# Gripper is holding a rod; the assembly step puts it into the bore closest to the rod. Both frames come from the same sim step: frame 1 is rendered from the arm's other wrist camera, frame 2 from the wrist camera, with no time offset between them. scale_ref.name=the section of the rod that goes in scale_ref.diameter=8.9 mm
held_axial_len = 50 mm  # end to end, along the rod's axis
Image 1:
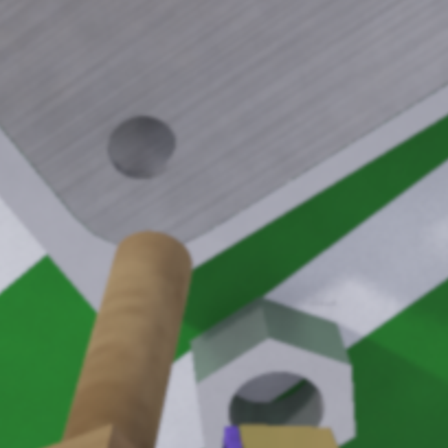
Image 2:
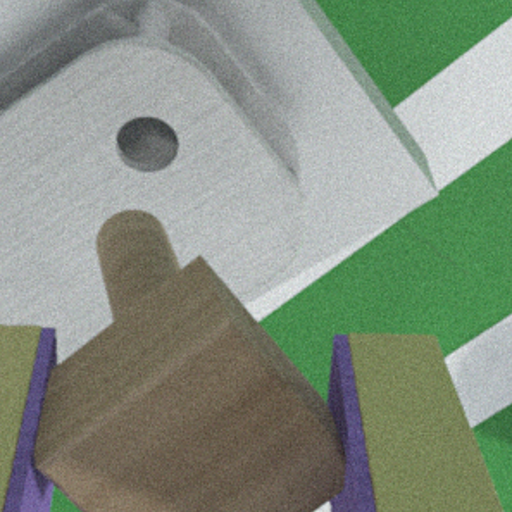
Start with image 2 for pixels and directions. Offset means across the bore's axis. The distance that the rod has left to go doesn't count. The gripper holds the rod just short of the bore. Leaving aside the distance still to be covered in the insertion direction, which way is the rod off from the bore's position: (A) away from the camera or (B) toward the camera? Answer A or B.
B

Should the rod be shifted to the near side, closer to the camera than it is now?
No

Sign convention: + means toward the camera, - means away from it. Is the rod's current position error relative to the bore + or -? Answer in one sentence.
The error is +.

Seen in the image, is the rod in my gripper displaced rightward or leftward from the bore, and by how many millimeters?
Leftward, 1 mm

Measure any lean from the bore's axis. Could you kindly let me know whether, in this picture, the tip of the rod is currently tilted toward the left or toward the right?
The tip is tilted toward the left.

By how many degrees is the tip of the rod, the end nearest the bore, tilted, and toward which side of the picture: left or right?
9.3° to the left

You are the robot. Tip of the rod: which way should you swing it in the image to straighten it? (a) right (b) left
a

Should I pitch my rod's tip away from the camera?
No.

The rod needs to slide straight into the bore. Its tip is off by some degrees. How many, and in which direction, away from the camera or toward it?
12.4 degrees, away from the camera.

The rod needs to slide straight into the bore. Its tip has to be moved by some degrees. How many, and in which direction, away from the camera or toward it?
12.4 degrees, toward the camera.
